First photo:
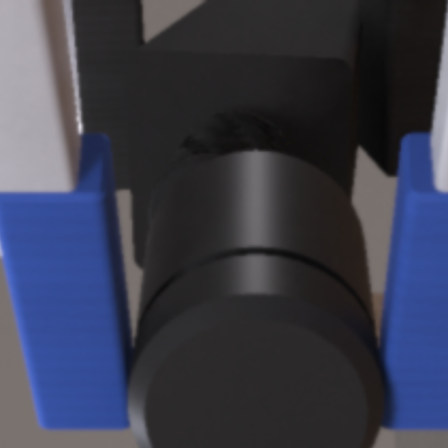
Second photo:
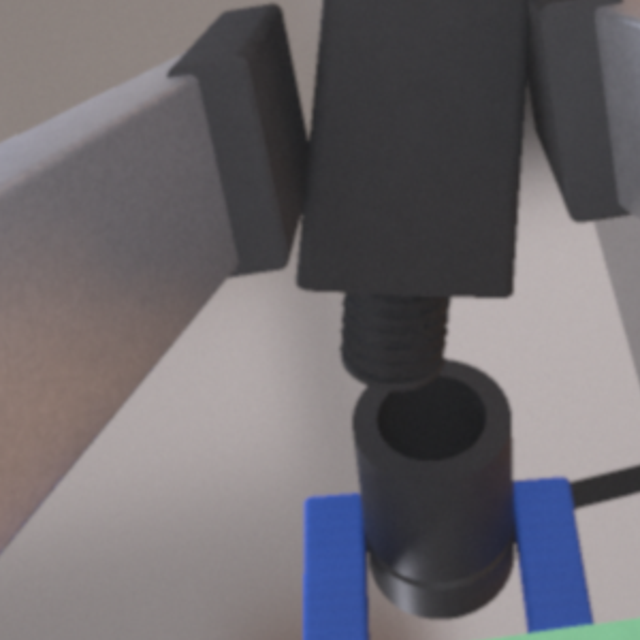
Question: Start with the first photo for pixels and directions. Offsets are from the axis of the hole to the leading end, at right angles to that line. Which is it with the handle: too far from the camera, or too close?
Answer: Too far from the camera, 1.3 mm.

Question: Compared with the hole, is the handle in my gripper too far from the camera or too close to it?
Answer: It's too far from the camera.

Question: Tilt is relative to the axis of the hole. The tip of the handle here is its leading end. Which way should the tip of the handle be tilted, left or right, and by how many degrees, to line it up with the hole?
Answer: Right, 8 degrees

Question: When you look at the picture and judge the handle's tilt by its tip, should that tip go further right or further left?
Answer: The tip should go further right.

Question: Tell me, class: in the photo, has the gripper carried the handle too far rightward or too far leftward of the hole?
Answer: It has carried it too far leftward.

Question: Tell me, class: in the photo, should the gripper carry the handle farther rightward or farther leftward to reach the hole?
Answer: It should carry it farther rightward.

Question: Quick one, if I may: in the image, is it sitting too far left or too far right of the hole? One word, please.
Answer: left

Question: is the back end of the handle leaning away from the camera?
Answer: yes

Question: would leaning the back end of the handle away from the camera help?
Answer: no
